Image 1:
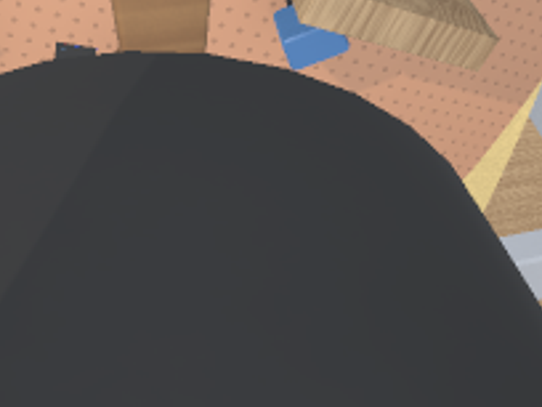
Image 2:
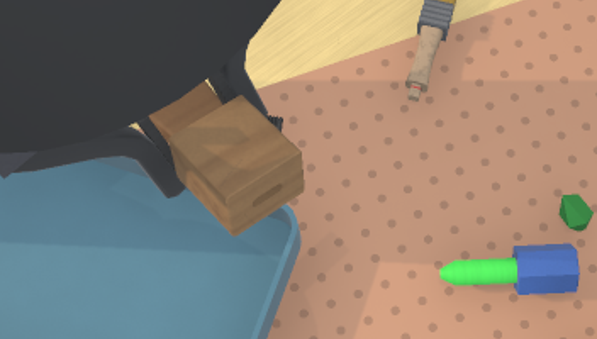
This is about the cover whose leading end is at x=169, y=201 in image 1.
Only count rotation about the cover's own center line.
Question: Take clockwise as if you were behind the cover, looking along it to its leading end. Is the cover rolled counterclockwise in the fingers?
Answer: yes

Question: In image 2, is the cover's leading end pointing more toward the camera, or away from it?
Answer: toward
